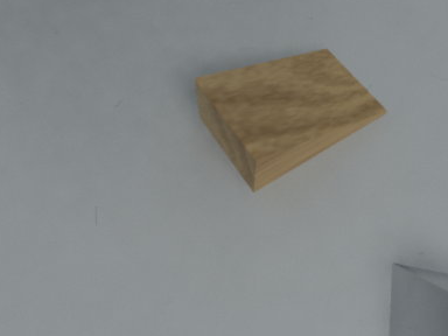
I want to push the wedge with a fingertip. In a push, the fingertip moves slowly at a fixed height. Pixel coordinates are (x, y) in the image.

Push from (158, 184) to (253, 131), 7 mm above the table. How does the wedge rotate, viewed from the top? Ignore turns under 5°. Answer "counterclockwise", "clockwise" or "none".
none
